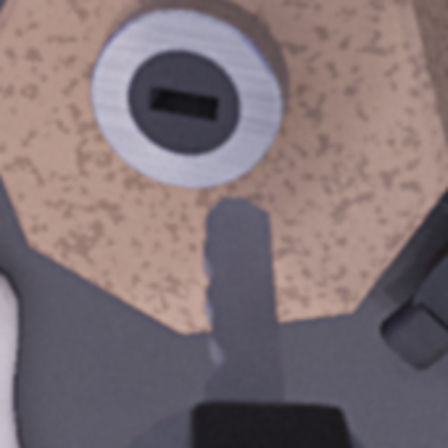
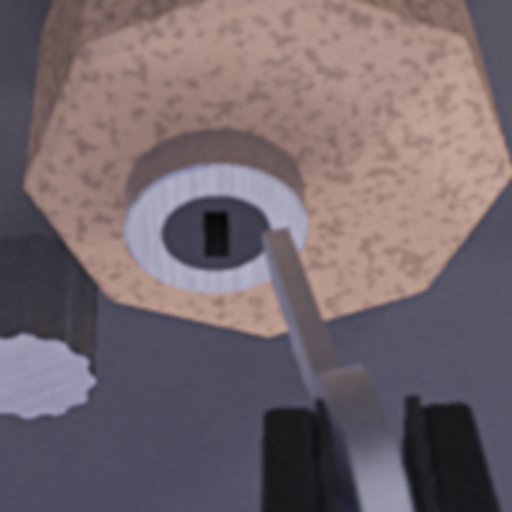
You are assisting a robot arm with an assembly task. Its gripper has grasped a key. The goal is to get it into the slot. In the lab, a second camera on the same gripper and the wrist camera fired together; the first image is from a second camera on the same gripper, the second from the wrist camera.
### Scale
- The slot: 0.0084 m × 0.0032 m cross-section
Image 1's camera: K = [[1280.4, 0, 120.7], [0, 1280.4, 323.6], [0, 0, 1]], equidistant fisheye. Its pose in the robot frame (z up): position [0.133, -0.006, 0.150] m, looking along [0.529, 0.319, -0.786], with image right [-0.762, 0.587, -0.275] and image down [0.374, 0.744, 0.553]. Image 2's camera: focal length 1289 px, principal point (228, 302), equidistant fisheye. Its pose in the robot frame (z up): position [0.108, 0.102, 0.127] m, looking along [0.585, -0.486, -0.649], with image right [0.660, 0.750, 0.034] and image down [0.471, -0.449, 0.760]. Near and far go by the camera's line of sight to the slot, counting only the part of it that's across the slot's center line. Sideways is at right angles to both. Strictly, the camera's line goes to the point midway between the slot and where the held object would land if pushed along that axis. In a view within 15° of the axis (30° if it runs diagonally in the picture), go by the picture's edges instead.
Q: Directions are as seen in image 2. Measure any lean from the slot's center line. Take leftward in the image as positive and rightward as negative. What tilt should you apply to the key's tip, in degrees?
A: -8°
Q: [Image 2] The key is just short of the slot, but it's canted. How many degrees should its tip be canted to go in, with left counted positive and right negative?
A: -8°
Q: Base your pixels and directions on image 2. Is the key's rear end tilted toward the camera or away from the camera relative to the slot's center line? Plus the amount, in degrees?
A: toward, 14°
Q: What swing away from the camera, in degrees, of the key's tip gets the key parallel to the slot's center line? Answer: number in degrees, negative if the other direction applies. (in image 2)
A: -14
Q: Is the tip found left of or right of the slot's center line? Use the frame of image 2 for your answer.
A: right
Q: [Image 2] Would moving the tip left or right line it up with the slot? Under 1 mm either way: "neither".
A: left
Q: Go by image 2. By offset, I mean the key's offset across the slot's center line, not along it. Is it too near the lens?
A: Yes
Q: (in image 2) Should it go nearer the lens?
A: No
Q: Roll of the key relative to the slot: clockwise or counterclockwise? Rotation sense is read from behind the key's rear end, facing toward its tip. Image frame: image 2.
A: counterclockwise
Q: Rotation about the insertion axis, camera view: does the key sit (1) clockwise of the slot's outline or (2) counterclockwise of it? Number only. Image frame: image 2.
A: 2
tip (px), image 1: (232, 206)
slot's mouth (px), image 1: (183, 103)
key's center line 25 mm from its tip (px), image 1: (240, 363)
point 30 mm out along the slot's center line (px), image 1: (111, 228)
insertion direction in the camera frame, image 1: [0.27, -0.55, 0.79]
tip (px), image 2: (275, 244)
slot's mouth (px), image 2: (216, 234)
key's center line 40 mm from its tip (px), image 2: (357, 478)
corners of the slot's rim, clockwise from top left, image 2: (202, 211), (228, 210), (229, 256), (204, 257)
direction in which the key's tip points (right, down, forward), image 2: [-0.16, -0.57, 0.81]
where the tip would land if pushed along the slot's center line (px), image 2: (270, 182)
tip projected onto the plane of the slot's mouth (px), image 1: (250, 166)
